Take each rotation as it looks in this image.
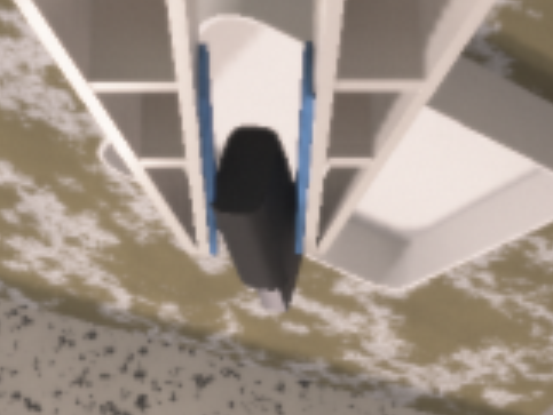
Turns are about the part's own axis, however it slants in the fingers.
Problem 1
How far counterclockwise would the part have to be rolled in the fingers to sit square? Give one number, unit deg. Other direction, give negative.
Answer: 14

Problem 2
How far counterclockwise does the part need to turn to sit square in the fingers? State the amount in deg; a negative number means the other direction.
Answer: 14
